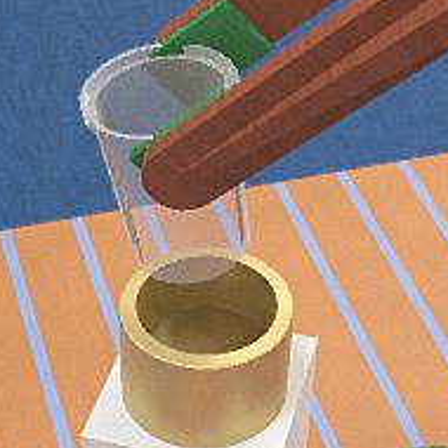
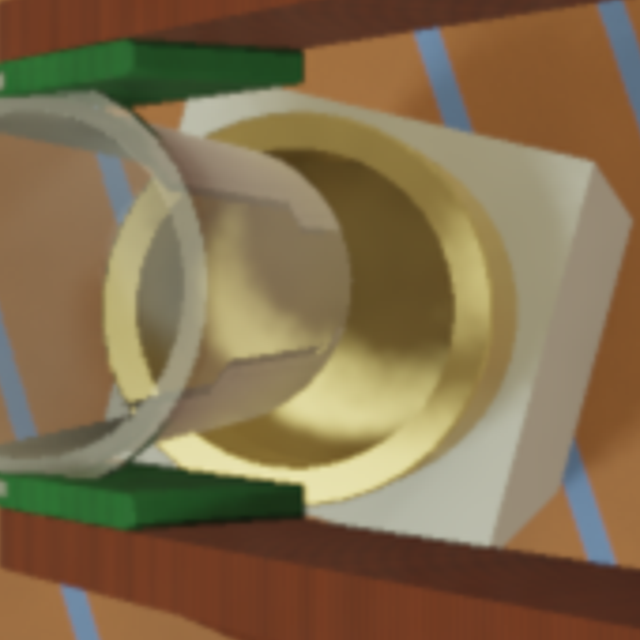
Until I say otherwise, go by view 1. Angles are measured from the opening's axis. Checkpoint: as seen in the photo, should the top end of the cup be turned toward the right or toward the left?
right
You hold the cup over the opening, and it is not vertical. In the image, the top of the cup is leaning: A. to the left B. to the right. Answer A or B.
A
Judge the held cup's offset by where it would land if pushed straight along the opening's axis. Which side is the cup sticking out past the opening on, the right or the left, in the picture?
left
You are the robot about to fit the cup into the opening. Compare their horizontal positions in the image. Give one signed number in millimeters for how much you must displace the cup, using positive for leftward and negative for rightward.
-3.5 mm
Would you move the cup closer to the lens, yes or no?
Yes
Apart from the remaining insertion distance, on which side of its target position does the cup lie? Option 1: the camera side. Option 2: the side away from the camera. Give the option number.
2
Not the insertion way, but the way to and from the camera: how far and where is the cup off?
2.0 mm too far from the camera
